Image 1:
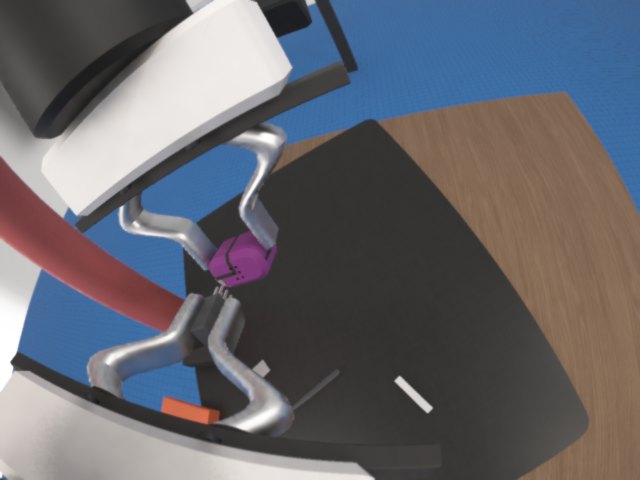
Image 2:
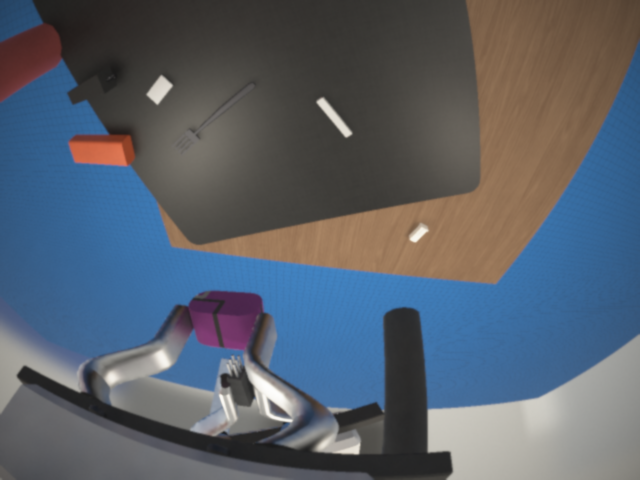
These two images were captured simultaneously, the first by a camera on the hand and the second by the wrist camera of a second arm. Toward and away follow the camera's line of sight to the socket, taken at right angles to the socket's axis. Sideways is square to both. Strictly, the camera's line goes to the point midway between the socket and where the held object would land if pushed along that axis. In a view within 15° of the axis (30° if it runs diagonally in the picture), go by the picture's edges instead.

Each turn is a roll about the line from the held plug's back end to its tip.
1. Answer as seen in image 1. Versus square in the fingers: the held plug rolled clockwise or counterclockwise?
Counterclockwise
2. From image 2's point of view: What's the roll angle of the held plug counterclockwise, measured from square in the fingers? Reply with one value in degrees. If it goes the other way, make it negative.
-26
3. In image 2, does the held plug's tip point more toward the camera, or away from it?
Toward
